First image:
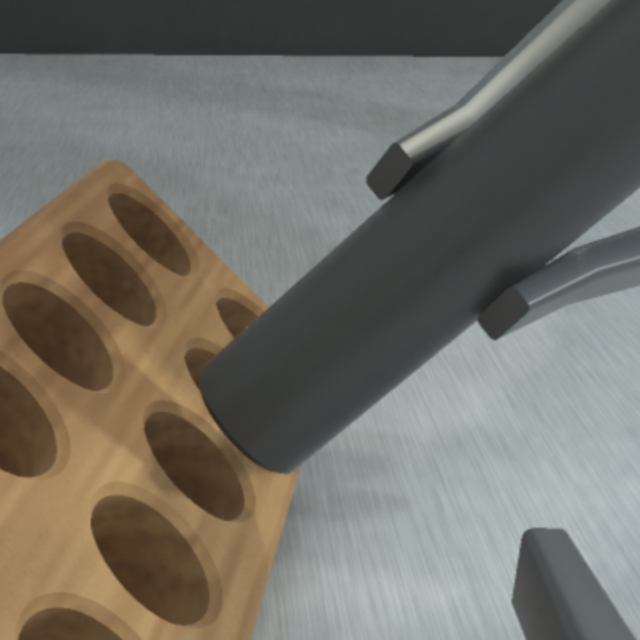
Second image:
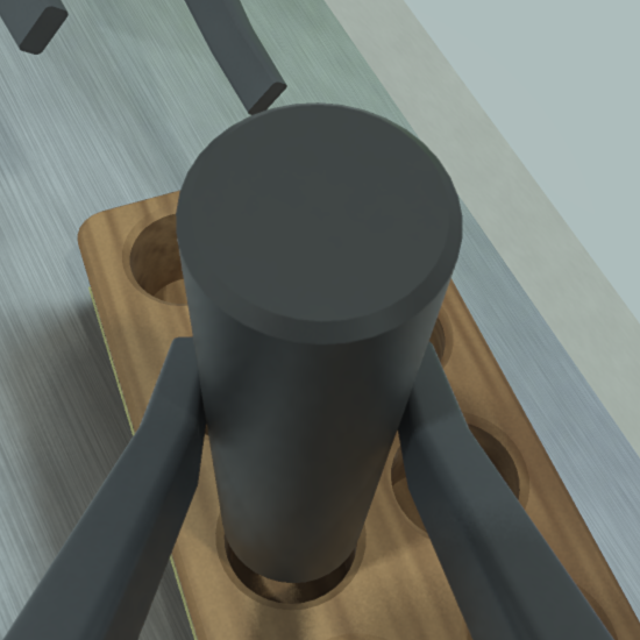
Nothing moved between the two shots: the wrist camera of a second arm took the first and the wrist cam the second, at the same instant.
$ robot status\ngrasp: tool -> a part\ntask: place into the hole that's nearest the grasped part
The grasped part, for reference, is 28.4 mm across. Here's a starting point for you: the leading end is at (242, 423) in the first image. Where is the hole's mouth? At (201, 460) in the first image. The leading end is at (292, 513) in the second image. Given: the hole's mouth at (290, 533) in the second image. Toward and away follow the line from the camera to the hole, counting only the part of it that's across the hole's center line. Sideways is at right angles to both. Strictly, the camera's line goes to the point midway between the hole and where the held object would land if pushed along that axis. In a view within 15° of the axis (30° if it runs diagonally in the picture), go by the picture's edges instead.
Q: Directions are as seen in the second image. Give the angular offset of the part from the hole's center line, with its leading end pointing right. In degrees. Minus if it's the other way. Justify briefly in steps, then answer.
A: Leading end at (292, 513)
50 mm back along its center line: (300, 424)
If it were straight, that would be at (299, 401)
The difference has a component of 2.5 px right
At about 6.45 px/mm, that's 2.5 / 6.45 = 0.4 mm
Its tail end leans asin(0.4 / 50) = 0° that way
Answer: 0
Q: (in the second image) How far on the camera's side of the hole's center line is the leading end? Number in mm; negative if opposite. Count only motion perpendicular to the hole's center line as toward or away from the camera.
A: 0.0
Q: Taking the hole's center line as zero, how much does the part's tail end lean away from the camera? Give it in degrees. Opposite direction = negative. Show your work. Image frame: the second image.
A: If it were straight, the part would be seen about 20° from end-on
It's seen about 16° from end-on
Its tail end leans 20 - 16 = 4° toward the camera, so its leading end points away from the camera
Answer: -4
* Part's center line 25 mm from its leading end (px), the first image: (333, 345)
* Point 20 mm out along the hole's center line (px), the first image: (267, 402)
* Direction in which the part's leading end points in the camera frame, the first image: [-0.71, 0.59, 0.38]
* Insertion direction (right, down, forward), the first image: [-0.68, 0.58, 0.45]
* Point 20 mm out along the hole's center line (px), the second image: (293, 499)
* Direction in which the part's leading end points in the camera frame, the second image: [-0.01, 0.46, 0.89]
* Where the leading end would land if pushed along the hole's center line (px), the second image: (291, 533)
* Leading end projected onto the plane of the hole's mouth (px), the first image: (201, 460)
